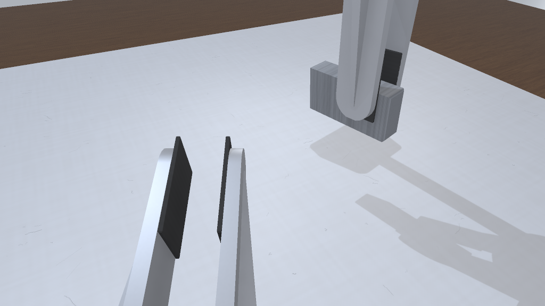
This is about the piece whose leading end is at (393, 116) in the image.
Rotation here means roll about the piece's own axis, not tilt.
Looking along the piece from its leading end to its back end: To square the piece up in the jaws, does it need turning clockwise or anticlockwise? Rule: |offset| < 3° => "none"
clockwise
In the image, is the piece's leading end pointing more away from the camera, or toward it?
toward
